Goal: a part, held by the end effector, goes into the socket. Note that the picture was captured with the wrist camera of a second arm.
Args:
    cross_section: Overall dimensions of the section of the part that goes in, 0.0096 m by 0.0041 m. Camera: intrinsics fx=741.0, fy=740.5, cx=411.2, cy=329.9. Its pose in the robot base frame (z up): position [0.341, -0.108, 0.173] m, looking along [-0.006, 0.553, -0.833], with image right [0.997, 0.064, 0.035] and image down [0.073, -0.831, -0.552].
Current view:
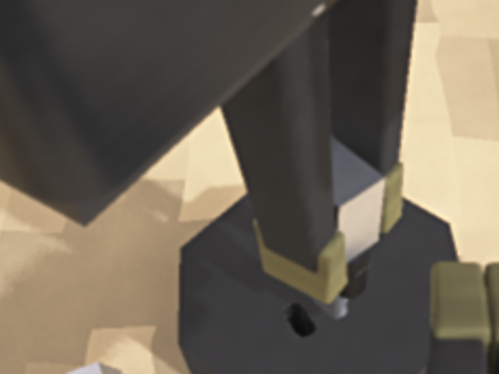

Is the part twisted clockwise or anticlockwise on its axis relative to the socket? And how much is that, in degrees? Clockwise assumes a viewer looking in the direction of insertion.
15° anticlockwise
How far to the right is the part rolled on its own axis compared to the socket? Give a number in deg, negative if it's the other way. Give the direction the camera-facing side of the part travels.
15
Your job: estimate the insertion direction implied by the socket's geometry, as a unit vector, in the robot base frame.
[0.00, 0.00, -1.00]
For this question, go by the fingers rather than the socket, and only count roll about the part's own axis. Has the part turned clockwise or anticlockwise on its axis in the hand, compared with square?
Clockwise
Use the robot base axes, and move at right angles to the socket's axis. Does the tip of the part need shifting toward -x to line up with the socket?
Yes
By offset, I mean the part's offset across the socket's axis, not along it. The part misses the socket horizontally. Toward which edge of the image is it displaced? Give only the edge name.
right
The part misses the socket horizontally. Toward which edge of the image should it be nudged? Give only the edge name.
left
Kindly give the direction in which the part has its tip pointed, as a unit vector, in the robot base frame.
[-0.08, -0.02, -1.00]
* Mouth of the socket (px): (299, 319)
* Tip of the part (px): (329, 305)
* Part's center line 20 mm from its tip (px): (331, 254)
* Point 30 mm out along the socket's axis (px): (287, 243)
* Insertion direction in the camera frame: [-0.04, 0.55, 0.83]
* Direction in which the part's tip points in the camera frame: [-0.11, 0.56, 0.82]
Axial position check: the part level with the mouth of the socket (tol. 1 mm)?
No
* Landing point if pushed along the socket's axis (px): (330, 318)
